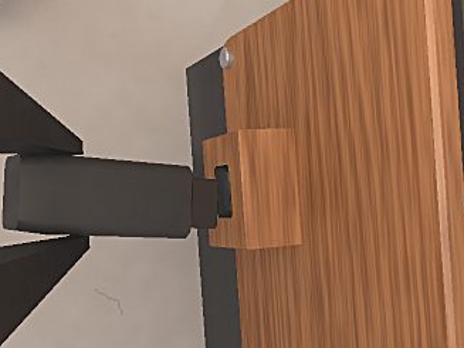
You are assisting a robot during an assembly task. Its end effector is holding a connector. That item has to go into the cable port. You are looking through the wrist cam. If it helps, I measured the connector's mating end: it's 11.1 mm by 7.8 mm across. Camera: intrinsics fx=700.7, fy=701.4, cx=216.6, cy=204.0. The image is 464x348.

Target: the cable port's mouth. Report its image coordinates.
(222, 191)
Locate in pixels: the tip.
(209, 204)
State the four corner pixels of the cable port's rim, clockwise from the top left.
(214, 166), (228, 164), (232, 217), (217, 217)
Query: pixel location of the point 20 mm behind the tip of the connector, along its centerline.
(127, 199)
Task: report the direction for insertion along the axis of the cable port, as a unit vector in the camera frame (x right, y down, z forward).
[0.93, -0.07, 0.37]
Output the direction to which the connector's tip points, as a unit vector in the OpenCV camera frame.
[0.86, 0.05, 0.51]
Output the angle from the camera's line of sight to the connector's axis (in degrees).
60
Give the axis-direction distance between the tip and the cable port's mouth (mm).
2.8
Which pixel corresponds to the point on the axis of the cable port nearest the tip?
(211, 192)
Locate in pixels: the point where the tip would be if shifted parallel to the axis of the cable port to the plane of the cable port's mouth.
(221, 203)
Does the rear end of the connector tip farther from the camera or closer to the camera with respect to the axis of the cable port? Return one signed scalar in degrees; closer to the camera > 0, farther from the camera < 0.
+9
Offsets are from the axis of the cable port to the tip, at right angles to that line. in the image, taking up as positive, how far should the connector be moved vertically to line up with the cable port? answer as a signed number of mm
+2.6 mm
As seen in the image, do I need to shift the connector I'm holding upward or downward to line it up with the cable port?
upward
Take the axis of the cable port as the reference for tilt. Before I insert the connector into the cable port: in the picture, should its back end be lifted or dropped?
Dropped
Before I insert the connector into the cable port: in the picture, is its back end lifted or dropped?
Lifted
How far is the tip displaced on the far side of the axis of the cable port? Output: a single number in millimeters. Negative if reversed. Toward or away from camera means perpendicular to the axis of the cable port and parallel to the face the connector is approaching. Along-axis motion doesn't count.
+1.6
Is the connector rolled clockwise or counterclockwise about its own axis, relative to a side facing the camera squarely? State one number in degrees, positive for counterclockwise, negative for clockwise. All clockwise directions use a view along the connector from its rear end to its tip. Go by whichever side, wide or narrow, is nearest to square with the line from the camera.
+2
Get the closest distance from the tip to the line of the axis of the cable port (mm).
3.1
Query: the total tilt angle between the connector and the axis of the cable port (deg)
11
